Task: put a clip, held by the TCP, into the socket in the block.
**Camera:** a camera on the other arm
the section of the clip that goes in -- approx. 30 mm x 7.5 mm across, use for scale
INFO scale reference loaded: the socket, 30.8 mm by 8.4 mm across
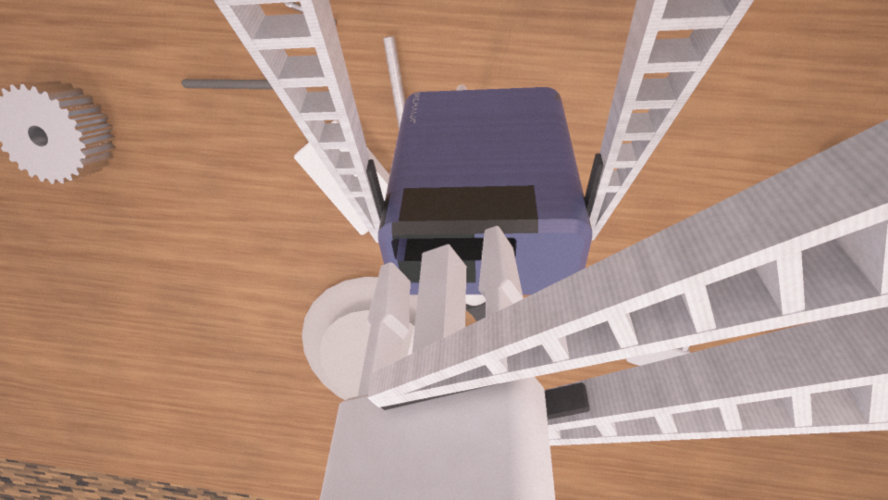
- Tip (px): (444, 258)
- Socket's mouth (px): (453, 249)
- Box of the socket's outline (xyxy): [390, 237, 517, 261]
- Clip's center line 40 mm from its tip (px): (431, 465)
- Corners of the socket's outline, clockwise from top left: (390, 238), (517, 237), (515, 260), (395, 261)
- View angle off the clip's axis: 49 degrees
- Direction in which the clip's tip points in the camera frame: [0.05, -0.74, 0.67]
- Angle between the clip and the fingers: 92 degrees
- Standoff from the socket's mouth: 15.8 mm
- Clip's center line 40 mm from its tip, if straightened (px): (431, 464)
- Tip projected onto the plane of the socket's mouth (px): (448, 205)

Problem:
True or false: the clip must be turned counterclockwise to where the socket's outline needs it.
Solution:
False

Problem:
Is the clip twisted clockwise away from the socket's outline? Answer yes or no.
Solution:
No

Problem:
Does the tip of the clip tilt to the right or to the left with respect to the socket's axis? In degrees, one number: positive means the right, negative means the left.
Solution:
0

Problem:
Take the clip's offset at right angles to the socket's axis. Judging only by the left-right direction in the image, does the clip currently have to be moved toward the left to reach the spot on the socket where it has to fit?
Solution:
No

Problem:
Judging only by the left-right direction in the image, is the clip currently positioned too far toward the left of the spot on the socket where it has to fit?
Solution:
Yes

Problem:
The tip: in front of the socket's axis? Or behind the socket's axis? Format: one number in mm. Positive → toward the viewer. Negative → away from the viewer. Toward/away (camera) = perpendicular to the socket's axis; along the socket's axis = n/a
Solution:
14.5

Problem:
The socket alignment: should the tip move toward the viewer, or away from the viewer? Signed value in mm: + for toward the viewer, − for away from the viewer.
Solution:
-14.5
